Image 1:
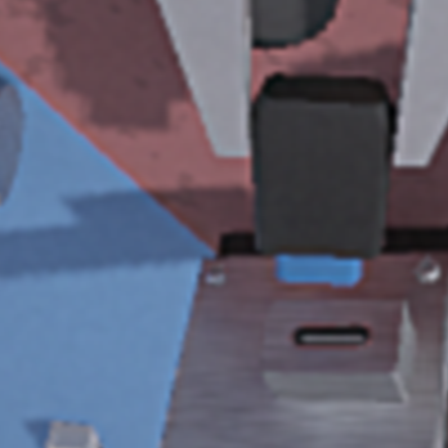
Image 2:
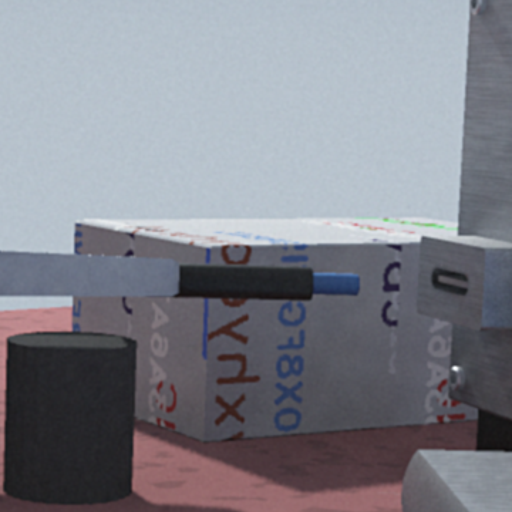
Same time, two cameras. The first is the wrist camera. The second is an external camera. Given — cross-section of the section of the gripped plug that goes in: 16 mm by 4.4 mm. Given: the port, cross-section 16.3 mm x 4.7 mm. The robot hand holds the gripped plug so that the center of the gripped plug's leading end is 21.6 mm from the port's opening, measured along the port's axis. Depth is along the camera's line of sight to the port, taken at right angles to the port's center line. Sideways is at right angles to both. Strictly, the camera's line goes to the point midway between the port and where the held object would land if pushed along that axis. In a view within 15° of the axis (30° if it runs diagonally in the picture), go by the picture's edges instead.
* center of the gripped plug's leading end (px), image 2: (353, 284)
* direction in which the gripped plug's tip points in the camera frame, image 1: [-0.10, 0.55, 0.83]
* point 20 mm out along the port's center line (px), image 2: (365, 282)
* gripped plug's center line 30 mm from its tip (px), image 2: (210, 280)
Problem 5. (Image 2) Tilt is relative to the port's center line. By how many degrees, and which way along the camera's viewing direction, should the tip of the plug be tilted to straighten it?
15° away from the camera
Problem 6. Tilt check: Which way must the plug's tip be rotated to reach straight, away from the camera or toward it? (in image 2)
The tip must be rotated 15° away from the camera.
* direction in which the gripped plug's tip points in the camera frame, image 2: [0.99, 0.02, 0.13]
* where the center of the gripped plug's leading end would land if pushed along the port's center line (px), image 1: (343, 332)
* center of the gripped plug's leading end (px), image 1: (317, 273)
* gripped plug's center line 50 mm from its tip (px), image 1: (324, 93)
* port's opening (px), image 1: (331, 335)
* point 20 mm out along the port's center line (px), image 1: (306, 281)
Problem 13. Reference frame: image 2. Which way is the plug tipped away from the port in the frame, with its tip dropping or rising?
dropping
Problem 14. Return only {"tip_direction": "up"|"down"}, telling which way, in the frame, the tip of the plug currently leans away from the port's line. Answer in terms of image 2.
{"tip_direction": "down"}
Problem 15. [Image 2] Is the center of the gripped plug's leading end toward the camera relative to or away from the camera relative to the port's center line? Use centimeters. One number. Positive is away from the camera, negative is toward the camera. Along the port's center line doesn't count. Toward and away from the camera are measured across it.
0.26
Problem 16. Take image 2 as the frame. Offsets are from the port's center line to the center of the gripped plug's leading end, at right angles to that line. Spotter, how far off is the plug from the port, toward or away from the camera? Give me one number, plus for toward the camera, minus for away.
-2.6 mm
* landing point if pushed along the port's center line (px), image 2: (444, 284)
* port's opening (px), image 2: (449, 281)
